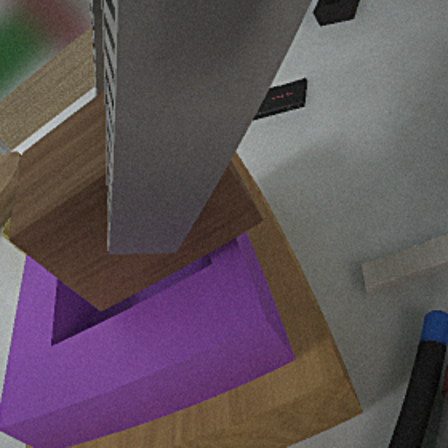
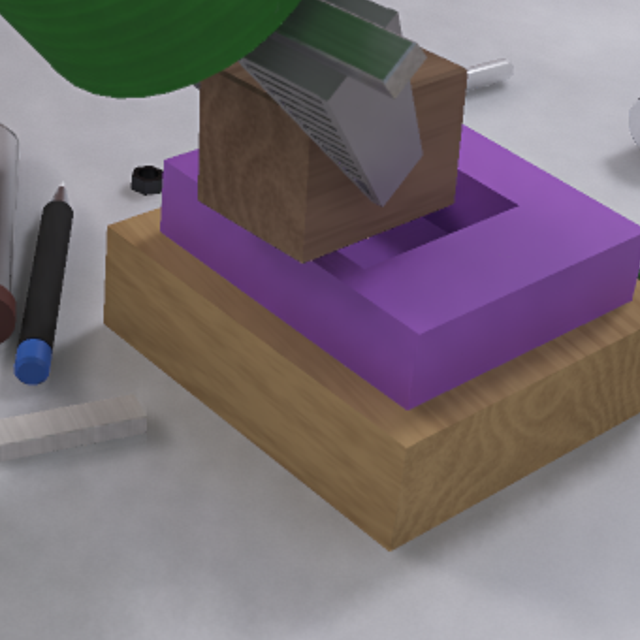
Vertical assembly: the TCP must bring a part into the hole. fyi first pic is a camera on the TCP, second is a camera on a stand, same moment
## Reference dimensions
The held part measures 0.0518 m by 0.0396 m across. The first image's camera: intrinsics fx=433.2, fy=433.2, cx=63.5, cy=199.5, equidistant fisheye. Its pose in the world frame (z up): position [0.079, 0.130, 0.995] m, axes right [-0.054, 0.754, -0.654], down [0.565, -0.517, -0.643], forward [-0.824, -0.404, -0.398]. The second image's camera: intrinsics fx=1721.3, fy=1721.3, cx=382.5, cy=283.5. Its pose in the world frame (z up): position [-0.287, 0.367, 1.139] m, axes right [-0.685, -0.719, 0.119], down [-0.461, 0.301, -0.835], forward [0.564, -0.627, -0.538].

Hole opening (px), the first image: (121, 258)
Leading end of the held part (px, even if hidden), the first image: (167, 223)
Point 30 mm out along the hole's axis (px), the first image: (59, 197)
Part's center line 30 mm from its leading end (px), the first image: (106, 157)
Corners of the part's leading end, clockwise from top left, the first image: (99, 224), (220, 146), (260, 222), (105, 309)
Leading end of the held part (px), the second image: (326, 205)
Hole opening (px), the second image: (385, 198)
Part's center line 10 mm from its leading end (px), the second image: (329, 169)
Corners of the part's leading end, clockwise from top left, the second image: (202, 203), (348, 153), (448, 206), (302, 263)
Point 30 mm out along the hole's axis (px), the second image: (399, 95)
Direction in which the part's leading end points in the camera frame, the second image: [-0.07, 0.86, 0.50]
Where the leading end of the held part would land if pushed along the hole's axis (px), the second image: (325, 216)
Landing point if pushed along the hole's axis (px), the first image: (173, 230)
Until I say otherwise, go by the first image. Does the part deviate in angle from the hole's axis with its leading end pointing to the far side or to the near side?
Far side
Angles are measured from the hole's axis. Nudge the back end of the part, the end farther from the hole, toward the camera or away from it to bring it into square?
Away from it
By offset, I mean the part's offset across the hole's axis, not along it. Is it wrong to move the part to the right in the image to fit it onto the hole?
Yes
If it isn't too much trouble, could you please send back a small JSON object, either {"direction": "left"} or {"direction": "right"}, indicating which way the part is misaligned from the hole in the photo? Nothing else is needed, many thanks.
{"direction": "right"}
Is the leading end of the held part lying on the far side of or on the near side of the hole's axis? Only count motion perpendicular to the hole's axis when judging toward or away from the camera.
Near side
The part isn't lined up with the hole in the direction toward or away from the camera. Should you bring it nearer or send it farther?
Farther
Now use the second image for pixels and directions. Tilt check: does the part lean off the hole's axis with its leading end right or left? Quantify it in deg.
Right, 3°
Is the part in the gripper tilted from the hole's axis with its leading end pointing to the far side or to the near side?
Near side
